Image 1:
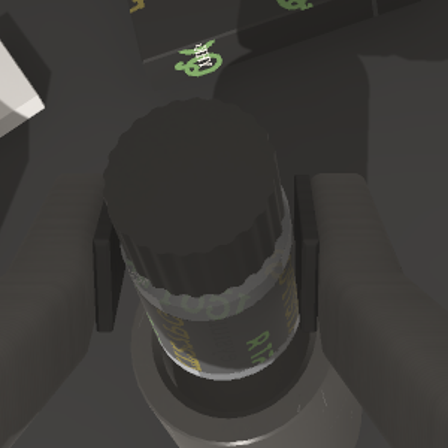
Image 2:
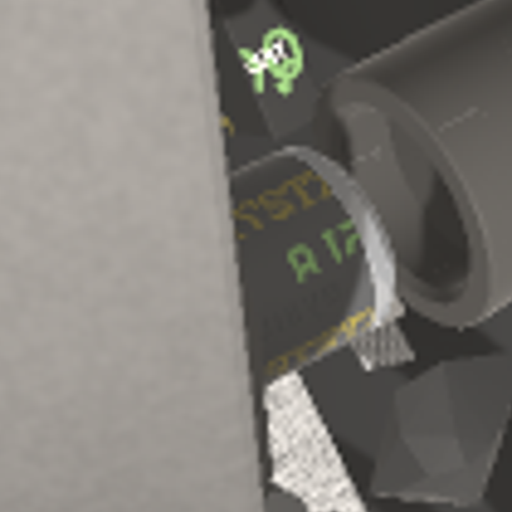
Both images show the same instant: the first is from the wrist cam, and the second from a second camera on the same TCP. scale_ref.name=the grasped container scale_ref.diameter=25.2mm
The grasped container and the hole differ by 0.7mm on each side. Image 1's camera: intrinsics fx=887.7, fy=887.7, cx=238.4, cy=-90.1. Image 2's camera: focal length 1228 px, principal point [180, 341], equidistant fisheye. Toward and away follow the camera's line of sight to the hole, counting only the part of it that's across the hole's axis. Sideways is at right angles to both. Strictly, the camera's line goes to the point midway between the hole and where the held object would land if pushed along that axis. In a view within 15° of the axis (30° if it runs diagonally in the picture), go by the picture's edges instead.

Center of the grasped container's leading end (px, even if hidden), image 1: [228, 304]
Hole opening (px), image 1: [233, 326]
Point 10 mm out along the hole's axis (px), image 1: [221, 301]
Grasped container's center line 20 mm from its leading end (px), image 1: [211, 247]
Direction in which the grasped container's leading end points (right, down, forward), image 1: [0.12, 0.73, 0.67]
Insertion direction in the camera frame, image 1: [0.19, 0.73, 0.66]
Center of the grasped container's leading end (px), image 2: [342, 231]
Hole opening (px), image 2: [396, 205]
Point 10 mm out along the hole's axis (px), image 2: [336, 241]
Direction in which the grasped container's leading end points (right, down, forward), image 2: [0.85, -0.44, 0.29]
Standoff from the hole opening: 8.8 mm
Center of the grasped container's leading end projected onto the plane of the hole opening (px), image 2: [395, 199]
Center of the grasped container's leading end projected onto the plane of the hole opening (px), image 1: [238, 326]
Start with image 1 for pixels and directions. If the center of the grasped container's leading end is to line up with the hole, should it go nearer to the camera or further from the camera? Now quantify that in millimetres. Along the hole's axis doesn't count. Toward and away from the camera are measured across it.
0.5 mm further
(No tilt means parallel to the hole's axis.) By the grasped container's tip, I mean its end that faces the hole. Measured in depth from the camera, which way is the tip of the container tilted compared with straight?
Away from the camera
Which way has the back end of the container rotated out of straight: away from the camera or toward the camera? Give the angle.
Toward the camera, 2°
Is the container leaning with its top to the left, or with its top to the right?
Top to the right
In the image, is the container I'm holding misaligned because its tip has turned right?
No
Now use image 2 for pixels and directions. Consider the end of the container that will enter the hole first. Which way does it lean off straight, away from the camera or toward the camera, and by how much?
Away from the camera, 3°
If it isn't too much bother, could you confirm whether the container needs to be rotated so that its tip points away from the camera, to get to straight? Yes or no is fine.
No
